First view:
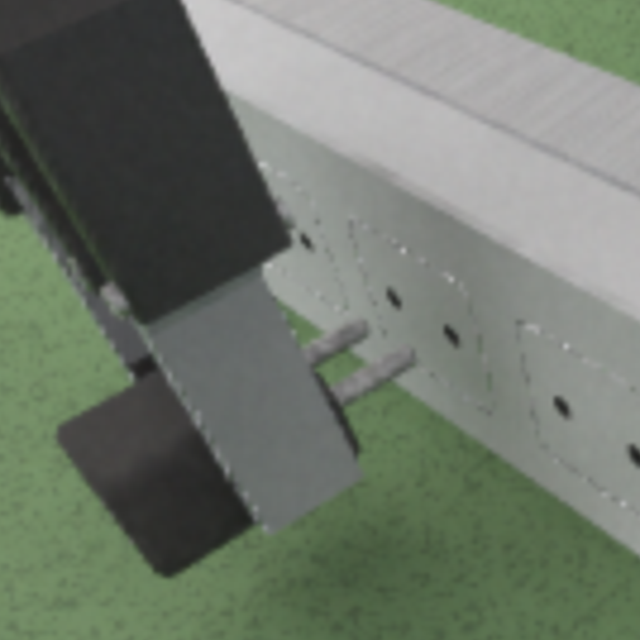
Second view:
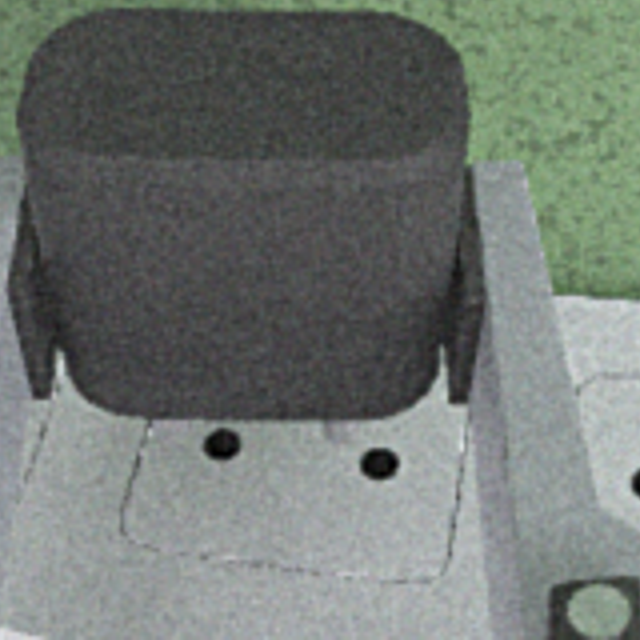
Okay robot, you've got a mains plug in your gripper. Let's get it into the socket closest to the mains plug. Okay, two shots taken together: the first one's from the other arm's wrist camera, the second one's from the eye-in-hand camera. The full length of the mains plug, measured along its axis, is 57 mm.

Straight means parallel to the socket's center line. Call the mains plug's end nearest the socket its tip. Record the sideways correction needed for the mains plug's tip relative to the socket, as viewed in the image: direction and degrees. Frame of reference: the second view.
Right, 5°
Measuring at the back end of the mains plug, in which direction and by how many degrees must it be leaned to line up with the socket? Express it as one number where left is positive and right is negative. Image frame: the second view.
+5°
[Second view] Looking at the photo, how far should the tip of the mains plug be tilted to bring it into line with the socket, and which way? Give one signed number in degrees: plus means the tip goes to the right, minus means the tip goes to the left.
5°
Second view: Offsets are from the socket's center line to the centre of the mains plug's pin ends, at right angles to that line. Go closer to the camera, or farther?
Farther.
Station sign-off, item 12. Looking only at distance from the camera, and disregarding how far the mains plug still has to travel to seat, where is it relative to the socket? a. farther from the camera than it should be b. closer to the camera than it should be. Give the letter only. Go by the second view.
b
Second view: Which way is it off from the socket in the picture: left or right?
Left
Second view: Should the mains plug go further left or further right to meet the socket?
right
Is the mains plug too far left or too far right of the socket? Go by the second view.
left
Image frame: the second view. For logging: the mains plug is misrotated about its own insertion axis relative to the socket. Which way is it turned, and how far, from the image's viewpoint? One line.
counterclockwise 11 degrees
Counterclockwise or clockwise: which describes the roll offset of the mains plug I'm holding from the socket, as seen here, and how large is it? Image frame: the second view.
Counterclockwise, 11°.
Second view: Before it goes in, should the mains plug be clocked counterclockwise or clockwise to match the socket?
clockwise
